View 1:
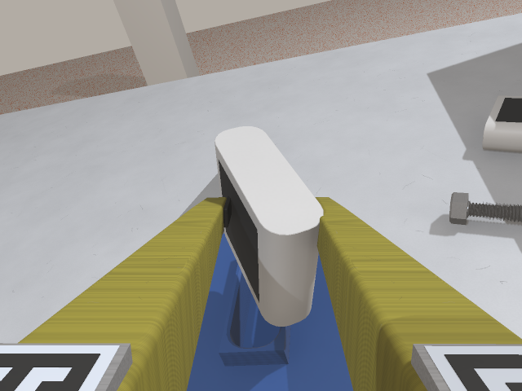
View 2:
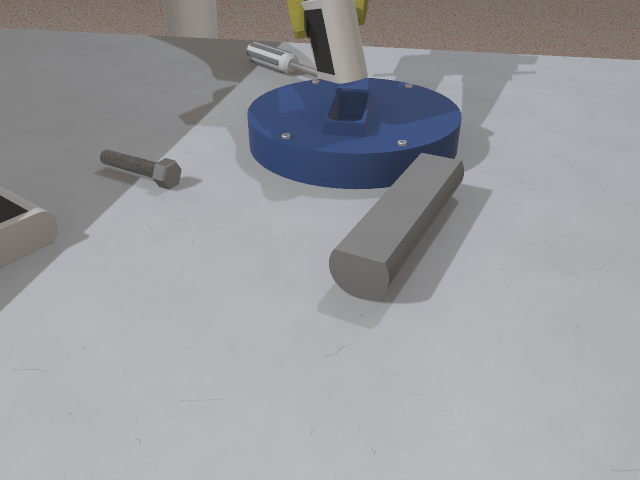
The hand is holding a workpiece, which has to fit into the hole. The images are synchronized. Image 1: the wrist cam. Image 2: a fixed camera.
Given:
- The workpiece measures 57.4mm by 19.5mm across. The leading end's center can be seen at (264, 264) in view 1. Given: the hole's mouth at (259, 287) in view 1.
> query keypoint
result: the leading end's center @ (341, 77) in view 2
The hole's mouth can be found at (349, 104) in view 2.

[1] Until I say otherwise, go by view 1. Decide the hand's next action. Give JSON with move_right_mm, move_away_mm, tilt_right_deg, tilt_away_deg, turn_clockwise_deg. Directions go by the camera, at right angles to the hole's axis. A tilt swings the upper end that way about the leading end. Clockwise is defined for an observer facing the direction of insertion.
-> {"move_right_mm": -4.8, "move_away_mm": 5.3, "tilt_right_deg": -10, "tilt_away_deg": 11, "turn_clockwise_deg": 28}
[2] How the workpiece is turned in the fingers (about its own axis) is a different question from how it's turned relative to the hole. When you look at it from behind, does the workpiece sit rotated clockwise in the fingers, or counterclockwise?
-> counterclockwise
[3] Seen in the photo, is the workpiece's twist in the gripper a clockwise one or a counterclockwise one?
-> It's a counterclockwise twist.
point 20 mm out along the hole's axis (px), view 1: (248, 254)
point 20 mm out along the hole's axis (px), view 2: (350, 73)
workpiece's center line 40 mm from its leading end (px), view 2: (328, 12)
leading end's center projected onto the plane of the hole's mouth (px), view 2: (341, 102)
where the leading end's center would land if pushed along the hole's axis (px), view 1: (273, 292)
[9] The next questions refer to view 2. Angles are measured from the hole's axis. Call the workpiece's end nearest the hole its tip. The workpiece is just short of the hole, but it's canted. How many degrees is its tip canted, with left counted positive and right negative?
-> -13°
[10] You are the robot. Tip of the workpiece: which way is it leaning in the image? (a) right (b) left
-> a
